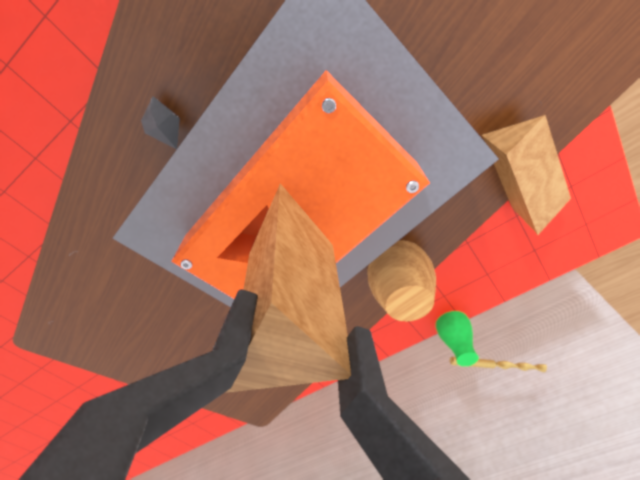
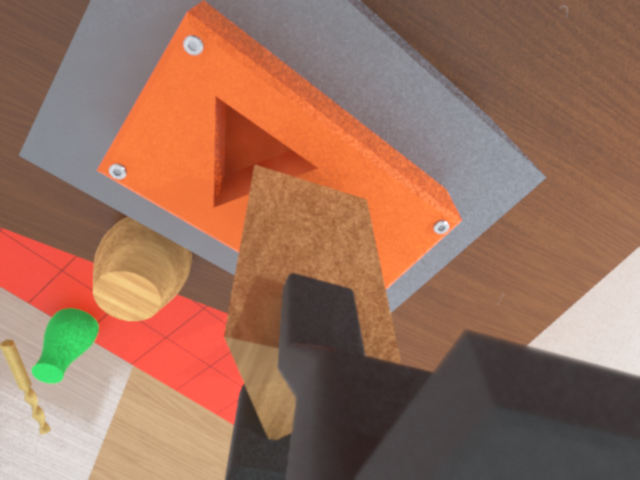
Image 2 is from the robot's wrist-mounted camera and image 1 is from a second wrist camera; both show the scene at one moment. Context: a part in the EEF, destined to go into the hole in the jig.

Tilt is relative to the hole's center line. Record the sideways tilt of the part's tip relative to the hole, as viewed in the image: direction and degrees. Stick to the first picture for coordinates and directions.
Left, 3°
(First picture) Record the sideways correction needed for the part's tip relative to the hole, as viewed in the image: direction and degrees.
Right, 3°
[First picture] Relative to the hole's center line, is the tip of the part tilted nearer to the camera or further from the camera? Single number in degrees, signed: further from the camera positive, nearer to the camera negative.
1
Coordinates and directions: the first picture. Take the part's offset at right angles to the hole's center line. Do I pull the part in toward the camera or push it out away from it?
Push it out away from the camera, 17.0 mm.
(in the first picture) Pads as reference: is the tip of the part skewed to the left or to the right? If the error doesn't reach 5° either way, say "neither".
neither
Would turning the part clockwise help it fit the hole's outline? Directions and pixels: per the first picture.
Yes.
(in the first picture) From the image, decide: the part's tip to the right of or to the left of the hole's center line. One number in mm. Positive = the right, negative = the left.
10.1
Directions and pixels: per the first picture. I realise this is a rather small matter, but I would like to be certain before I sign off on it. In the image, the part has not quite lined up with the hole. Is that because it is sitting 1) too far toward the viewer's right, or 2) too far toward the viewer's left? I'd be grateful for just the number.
1
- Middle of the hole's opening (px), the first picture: x=260, y=246
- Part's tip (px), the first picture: x=287, y=229
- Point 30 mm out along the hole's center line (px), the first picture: x=250, y=292
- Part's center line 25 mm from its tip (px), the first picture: x=286, y=267
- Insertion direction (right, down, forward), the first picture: [-0.02, -0.55, 0.83]
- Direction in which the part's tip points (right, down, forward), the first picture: [-0.07, -0.55, 0.83]
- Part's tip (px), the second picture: x=301, y=209
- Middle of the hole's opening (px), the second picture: x=249, y=160
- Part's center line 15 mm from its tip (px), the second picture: x=301, y=239
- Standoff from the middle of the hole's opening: 9.4 mm
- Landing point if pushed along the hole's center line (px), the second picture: x=301, y=194
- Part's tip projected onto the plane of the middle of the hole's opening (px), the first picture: x=289, y=217
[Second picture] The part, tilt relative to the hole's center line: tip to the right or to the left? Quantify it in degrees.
1° left
